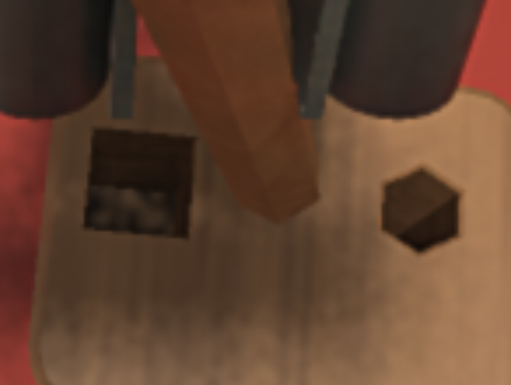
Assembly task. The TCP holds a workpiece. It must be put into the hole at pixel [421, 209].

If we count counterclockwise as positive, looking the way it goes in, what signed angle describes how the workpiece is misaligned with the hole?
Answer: 6°

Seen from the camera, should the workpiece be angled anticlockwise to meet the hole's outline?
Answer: No

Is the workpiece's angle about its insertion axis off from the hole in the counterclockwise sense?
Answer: Yes.

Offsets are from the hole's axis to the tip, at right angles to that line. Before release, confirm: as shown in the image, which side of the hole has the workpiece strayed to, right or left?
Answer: Left

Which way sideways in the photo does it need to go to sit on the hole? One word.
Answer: right

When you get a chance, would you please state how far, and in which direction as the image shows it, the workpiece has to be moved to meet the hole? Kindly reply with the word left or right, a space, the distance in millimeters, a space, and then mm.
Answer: right 19.1 mm

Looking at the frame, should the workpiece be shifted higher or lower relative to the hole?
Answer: Lower

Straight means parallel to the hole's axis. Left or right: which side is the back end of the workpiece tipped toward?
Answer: Left

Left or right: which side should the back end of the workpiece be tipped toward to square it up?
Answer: Right
